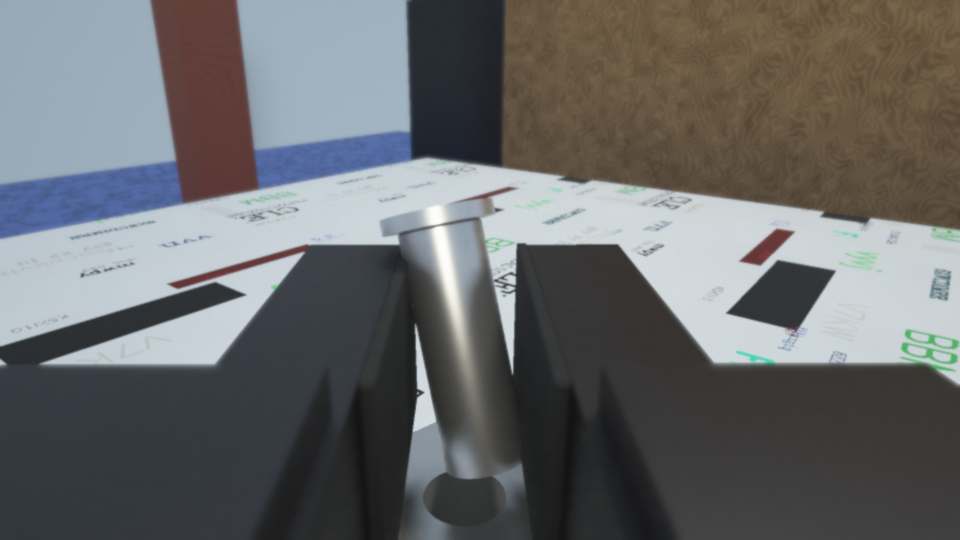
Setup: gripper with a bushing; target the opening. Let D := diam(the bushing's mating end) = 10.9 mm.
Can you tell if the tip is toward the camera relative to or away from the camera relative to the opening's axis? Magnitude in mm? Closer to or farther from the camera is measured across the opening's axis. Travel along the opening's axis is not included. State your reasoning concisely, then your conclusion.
Tip at [487, 460], opening at [464, 495]
Gap along the axis ≈ 6.0 mm
Pushed straight in, it lands at [486, 498]
Its miss has a component of 2.4 px toward the camera
Scale that way ≈ 5.19 px/mm
Offset = 2.4 / 5.19 = 0.5 mm
So: toward, 0.5 mm
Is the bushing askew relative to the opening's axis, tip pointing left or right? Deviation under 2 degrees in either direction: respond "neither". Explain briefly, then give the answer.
Tip at [487, 460]
30 mm back along its center line: [440, 232]
If it were straight, that would be at [489, 238]
The difference has a component of 50.6 px left
At about 8.32 px/mm, that's 50.6 / 8.32 = 6.1 mm
Its back end leans asin(6.1 / 30) = 12° that way, so its tip points right
So: right
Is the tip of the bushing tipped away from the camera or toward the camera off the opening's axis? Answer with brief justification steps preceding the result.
If it were straight, the bushing would be seen about 53° from end-on
It's seen about 70° from end-on
Its back end leans 70 - 53 = 17° away from the camera, so its tip points toward the camera
So: toward
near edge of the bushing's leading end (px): [485, 477]
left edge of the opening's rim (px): [423, 495]
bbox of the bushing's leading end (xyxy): [446, 444, 528, 478]
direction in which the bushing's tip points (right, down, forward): [0.20, 0.98, 0.04]
